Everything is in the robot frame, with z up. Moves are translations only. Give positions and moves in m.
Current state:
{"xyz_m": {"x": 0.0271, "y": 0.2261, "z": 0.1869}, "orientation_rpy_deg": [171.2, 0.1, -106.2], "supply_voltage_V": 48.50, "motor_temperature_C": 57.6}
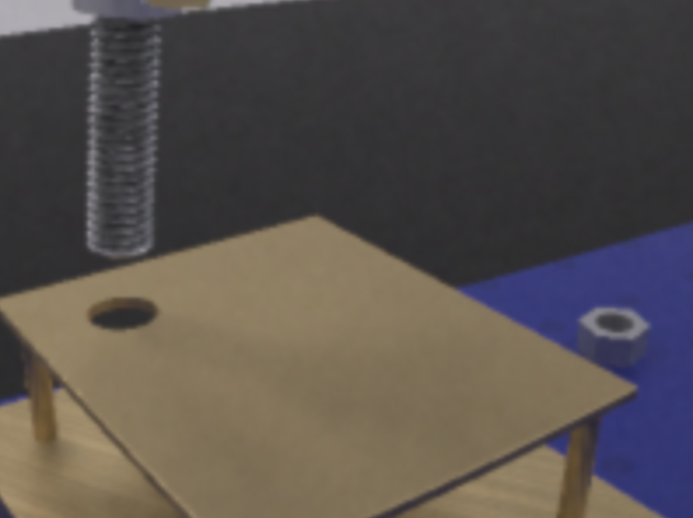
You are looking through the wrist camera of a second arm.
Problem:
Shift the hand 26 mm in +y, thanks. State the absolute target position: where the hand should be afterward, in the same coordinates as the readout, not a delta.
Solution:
{"x": 0.0271, "y": 0.2521, "z": 0.1869}
